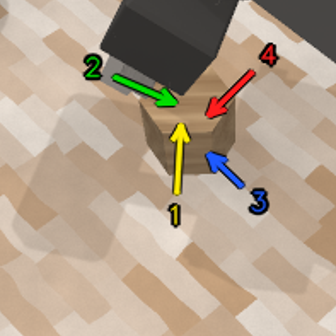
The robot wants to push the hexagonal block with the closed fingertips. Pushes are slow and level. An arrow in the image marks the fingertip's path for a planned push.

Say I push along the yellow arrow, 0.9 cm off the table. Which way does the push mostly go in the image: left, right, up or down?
up

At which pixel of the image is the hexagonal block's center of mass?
(189, 121)

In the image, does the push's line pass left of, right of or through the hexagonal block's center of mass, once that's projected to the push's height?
Left of it

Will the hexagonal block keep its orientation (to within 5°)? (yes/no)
no
